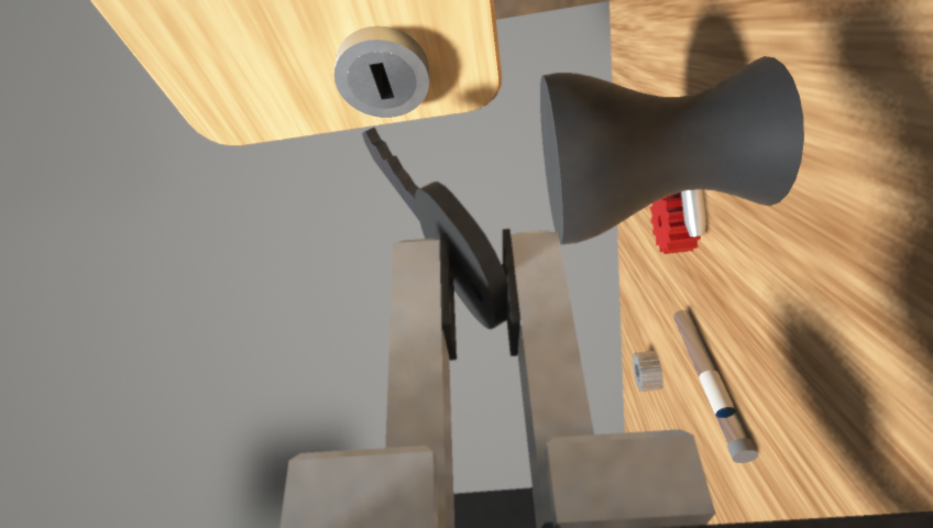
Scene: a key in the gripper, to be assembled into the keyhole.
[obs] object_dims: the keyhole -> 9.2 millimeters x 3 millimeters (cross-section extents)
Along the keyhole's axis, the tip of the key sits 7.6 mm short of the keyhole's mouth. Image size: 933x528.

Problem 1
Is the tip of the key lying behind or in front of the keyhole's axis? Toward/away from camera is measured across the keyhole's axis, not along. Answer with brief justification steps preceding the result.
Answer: Leading end at (367, 135), keyhole at (382, 81)
Gap along the axis ≈ 7.6 mm
Pushed straight in, it lands at (369, 111)
Its miss has a component of 31.3 px away from the viewer
Scale that way ≈ 3.64 px/mm
Offset = 31.3 / 3.64 = 8.6 mm
Answer: Behind
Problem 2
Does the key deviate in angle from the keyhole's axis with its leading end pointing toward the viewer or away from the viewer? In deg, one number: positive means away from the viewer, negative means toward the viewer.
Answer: 9
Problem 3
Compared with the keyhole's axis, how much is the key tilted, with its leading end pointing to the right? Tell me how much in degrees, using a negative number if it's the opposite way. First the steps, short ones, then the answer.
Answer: Leading end at (367, 135)
50 mm back along its center line: (497, 304)
If it were straight, that would be at (350, 351)
The difference has a component of 141.4 px to the right
At about 5.98 px/mm, that's 141.4 / 5.98 = 23.6 mm
Its back end leans asin(23.6 / 50) = 28° that way, so its leading end points to the left
Answer: -28
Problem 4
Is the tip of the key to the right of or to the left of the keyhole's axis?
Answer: Left
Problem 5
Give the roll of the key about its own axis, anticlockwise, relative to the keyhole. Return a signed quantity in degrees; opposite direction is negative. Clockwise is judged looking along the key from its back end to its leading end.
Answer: -5
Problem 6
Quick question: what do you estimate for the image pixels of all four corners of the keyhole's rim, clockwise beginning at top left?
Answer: (368, 64), (382, 62), (394, 97), (381, 99)
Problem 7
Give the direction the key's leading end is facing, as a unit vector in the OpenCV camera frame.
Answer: [-0.53, -0.69, 0.49]
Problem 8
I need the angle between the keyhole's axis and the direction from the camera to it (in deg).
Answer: 38°
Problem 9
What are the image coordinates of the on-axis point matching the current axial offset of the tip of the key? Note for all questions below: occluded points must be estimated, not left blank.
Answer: (380, 106)
